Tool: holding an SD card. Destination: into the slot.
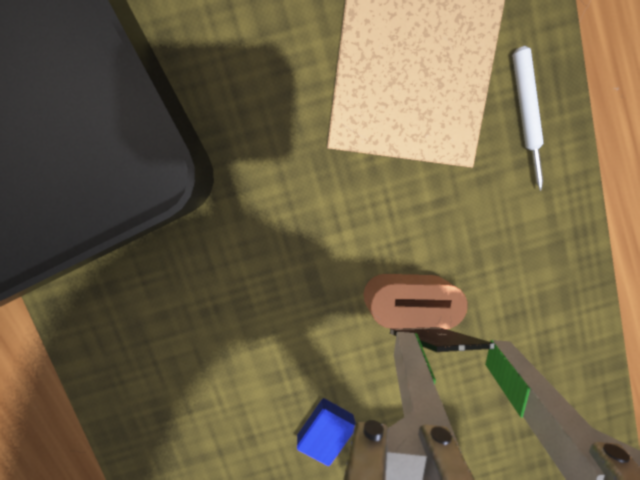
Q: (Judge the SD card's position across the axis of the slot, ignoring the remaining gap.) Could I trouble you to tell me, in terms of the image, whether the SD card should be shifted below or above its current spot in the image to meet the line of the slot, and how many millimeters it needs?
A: Above, 9.7 mm
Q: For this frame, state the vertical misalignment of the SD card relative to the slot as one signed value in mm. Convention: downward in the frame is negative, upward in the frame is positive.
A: -9.7 mm
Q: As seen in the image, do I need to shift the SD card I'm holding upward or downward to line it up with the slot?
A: upward
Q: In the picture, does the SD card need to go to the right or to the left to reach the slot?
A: It needs to go to the right.
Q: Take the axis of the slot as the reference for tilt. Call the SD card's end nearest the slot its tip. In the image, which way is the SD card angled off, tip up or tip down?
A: Tip down
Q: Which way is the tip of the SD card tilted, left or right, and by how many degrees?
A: Left, 13.7 degrees
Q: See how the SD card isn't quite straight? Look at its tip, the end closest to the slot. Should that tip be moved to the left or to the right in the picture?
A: Right
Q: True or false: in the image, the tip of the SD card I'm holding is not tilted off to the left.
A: False
